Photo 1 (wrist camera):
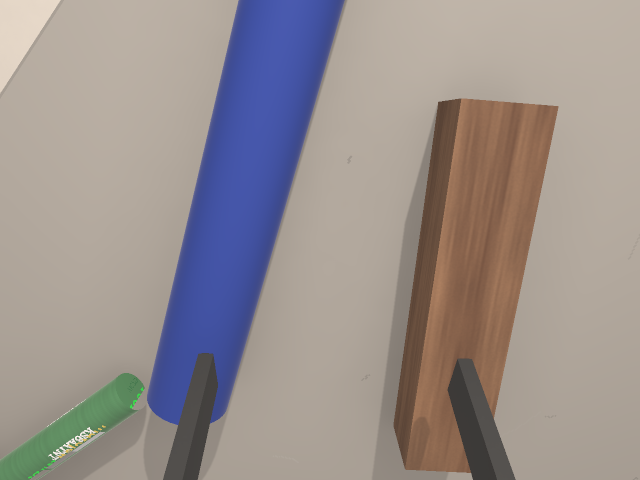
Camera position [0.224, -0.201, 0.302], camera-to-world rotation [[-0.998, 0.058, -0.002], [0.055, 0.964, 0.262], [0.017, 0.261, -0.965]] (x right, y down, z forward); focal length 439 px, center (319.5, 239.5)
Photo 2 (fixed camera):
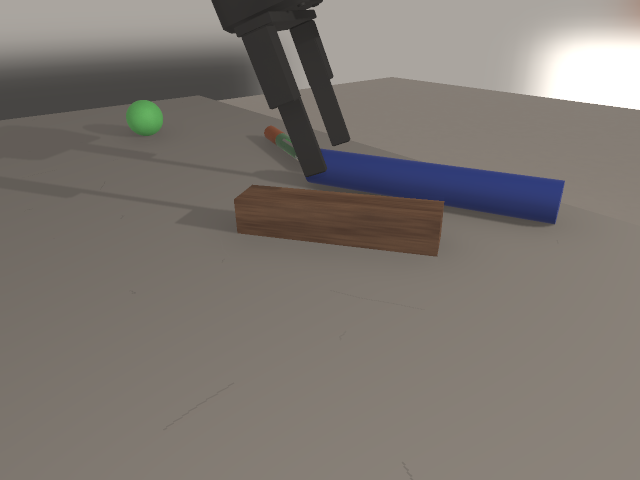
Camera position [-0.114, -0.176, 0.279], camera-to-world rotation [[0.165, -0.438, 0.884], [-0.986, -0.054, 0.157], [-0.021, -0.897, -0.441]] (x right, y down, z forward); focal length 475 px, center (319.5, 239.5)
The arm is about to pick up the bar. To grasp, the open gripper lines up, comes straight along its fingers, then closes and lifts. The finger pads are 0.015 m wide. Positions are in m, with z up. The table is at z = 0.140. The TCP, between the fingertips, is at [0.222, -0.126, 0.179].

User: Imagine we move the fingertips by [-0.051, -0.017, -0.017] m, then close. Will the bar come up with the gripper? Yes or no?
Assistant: Yes
